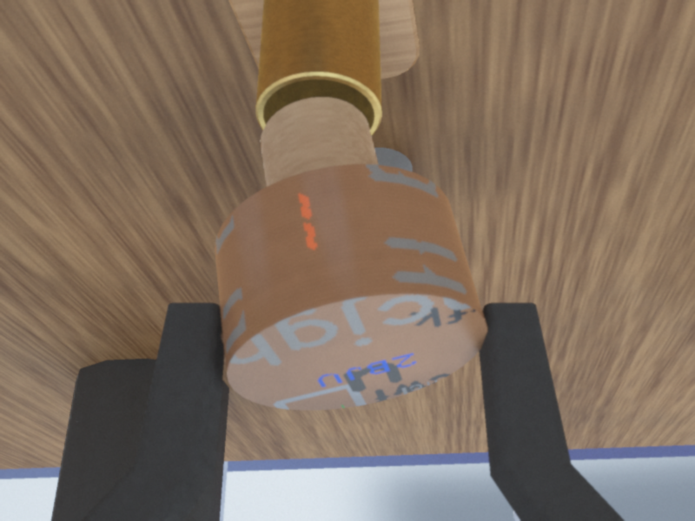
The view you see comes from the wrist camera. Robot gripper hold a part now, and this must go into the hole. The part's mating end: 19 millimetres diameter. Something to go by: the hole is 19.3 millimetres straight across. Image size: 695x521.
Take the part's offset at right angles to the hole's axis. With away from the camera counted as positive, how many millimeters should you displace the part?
-1.6 mm

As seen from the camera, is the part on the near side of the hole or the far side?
far

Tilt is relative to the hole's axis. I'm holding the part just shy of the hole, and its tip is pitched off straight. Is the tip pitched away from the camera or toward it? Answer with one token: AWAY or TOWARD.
AWAY

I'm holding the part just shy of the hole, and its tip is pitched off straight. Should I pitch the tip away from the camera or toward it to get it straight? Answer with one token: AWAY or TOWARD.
TOWARD

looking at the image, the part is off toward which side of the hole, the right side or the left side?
the left side

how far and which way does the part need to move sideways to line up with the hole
0.7 mm right

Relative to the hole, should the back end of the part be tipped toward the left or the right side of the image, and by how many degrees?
Toward the left side, 10 degrees
